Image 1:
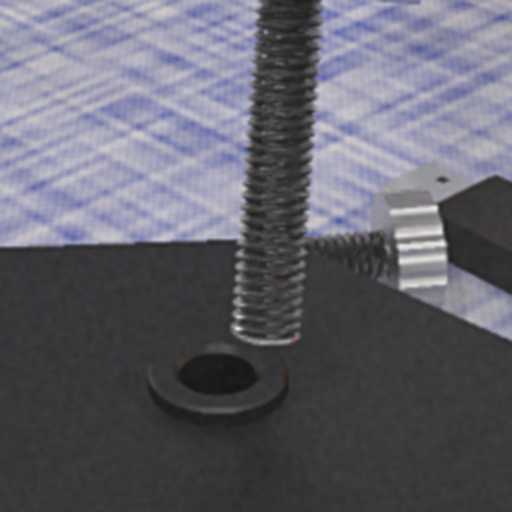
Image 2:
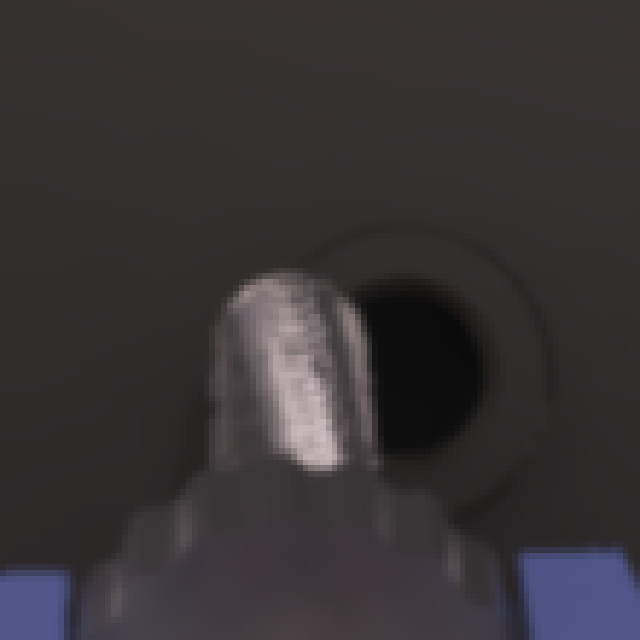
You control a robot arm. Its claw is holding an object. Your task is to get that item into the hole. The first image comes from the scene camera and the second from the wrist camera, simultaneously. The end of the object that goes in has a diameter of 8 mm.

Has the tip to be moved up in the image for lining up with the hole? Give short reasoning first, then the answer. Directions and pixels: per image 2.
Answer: Tip at (290, 343), hole at (403, 374)
Gap along the axis ≈ 6.7 mm
Pushed straight in, it lands at (290, 343)
Its miss has a component of 30.6 px up in the image
Scale that way ≈ 18.6 px/mm
Offset = 30.6 / 18.6 = 1.6 mm
Final answer: No
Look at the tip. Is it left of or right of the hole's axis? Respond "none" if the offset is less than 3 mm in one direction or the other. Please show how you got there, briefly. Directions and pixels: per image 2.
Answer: Tip at (290, 343), hole at (403, 374)
Gap along the axis ≈ 6.7 mm
Pushed straight in, it lands at (290, 343)
Its miss has a component of 112.6 px left
Scale that way ≈ 18.5 px/mm
Offset = 112.6 / 18.5 = 6.1 mm
Final answer: Left
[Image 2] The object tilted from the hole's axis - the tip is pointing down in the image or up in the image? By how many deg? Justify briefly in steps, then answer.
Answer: Tip at (290, 343)
30 mm back along its center line: (295, 561)
If it were straight, that would be at (288, 345)
The difference has a component of 217.0 px down in the image
At about 22.64 px/mm, that's 217.0 / 22.64 = 9.6 mm
Its tail end leans asin(9.6 / 30) = 19° that way, so its tip points up in the image
Final answer: Up, 19°
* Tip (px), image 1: (265, 337)
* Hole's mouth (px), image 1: (217, 369)
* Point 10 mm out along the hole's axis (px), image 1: (216, 297)
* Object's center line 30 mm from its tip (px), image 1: (284, 77)
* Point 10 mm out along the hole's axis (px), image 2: (408, 376)
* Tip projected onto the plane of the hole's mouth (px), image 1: (265, 385)
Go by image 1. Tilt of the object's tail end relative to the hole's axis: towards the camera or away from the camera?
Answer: Away
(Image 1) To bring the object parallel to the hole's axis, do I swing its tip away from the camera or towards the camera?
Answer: Away
